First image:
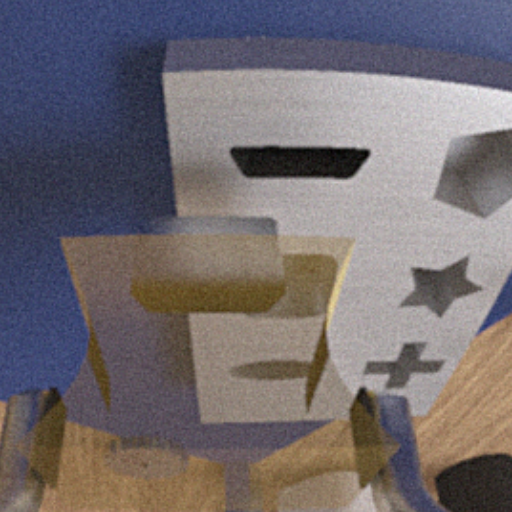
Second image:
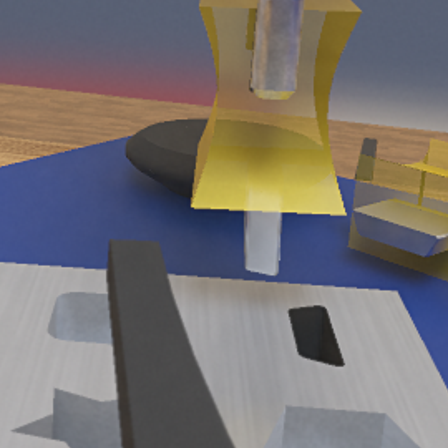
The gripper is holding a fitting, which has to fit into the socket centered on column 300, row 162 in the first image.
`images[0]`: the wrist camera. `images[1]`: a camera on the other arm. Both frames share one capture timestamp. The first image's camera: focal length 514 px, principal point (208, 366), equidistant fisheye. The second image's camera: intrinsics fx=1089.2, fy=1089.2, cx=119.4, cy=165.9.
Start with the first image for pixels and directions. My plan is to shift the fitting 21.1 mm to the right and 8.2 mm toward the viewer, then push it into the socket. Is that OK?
No. Swing the fitting's back end 2.0° toward the viewer, pivoting on its tip. Roll it 2.4° anticlockwise, as seen from its back end. Then make that move, and push it straight in.
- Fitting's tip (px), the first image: (208, 227)
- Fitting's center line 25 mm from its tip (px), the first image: (208, 321)
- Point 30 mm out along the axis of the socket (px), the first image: (322, 260)
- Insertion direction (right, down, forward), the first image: [0.00, -0.83, 0.55]
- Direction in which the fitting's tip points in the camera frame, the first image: [0.00, -0.85, 0.52]
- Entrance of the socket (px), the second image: (313, 333)
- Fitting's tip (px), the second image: (259, 253)
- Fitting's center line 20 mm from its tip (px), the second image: (264, 164)
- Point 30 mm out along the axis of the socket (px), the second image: (329, 190)
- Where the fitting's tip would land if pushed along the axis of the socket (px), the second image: (255, 292)
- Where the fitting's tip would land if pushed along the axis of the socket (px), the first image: (208, 201)
